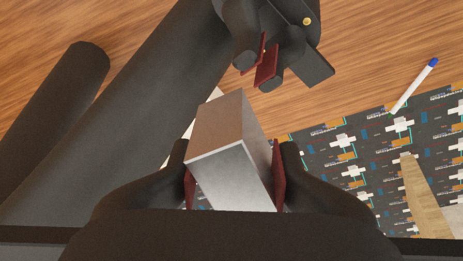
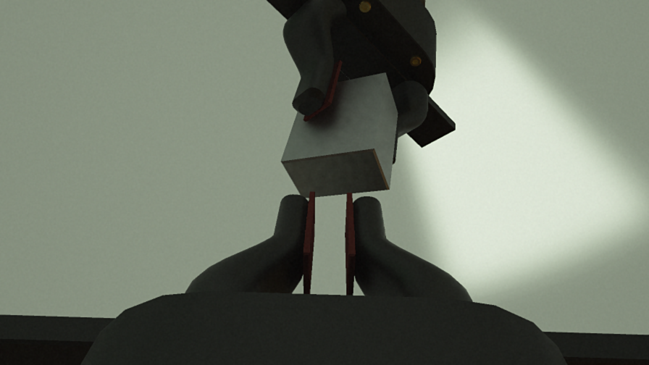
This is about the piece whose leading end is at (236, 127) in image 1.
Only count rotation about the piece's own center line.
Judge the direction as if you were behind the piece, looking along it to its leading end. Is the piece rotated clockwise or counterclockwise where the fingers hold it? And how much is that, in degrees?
Counterclockwise, 26°
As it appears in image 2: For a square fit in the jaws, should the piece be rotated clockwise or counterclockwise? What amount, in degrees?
Counterclockwise, 26°
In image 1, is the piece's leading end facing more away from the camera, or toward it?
Away
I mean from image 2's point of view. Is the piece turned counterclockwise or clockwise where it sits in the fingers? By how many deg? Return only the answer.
Clockwise, 26°
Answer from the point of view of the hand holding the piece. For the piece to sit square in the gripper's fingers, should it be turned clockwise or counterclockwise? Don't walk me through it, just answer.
Clockwise
